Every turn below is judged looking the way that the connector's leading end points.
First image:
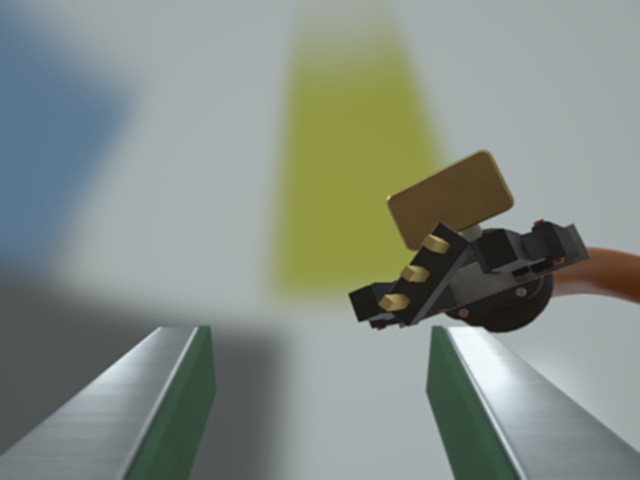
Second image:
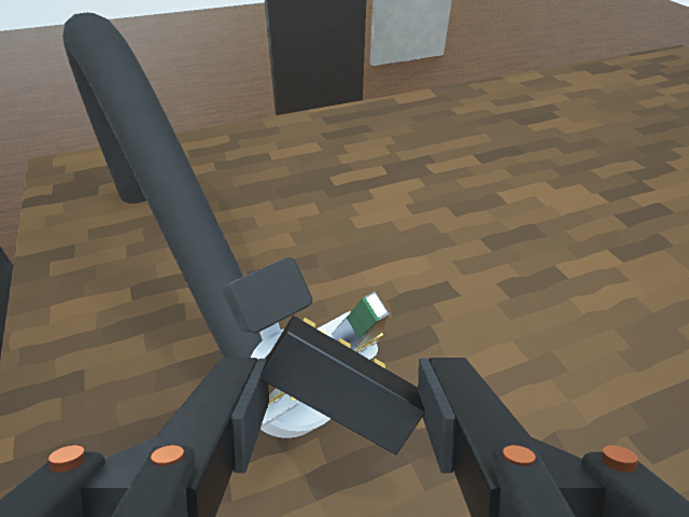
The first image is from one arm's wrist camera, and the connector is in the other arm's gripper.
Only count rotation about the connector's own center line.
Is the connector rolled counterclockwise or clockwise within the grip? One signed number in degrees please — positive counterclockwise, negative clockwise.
-31.5

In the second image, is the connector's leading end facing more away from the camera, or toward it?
Away

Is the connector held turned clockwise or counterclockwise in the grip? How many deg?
Clockwise, 31.5°
